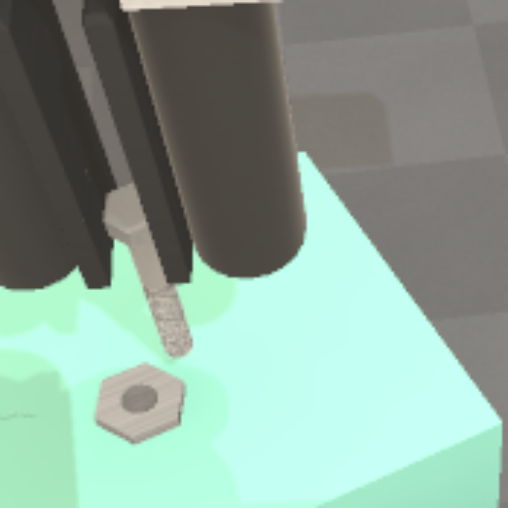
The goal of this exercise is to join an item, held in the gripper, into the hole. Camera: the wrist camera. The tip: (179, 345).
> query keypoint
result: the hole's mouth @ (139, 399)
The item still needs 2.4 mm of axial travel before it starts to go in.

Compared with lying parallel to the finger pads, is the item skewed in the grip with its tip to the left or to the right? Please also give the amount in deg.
0°
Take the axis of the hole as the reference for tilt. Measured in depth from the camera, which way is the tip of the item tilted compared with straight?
Away from the camera
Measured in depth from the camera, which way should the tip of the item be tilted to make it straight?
Toward the camera
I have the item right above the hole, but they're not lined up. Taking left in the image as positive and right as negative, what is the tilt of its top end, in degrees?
3°
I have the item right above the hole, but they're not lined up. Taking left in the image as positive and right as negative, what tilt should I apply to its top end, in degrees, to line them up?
-3°
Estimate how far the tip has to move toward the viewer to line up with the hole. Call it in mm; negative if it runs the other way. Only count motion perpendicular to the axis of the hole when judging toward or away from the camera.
3.4
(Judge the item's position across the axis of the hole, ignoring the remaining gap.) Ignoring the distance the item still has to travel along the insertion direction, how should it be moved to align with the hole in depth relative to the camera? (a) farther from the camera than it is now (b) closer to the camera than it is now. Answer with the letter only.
b
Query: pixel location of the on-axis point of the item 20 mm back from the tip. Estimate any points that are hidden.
(138, 227)
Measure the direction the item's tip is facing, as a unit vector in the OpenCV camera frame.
[0.05, 0.41, 0.91]
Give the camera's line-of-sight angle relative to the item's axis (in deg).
32°
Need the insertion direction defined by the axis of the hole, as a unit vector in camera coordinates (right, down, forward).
[0.05, 0.57, 0.82]
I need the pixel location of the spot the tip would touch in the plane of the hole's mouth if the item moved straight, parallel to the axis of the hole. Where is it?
(182, 360)
